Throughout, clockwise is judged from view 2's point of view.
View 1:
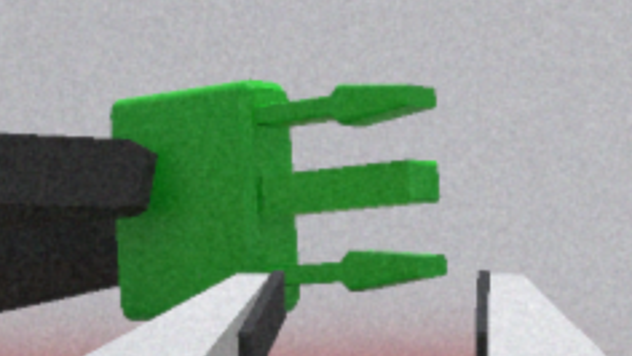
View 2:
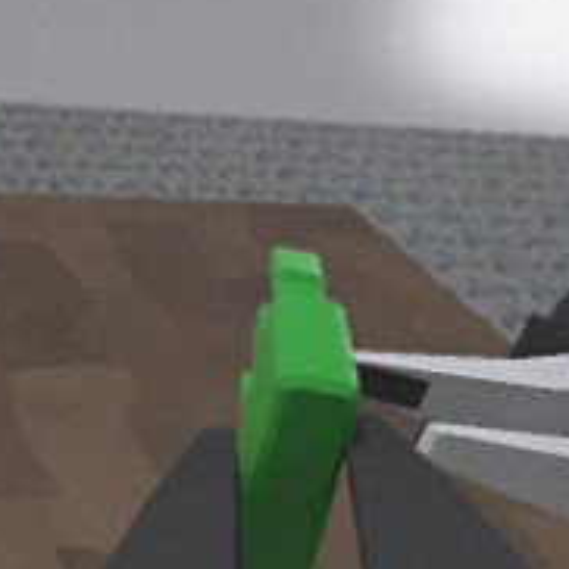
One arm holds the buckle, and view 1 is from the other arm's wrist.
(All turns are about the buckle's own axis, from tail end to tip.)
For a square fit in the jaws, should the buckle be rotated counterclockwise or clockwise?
counterclockwise
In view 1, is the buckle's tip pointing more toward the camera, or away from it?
toward
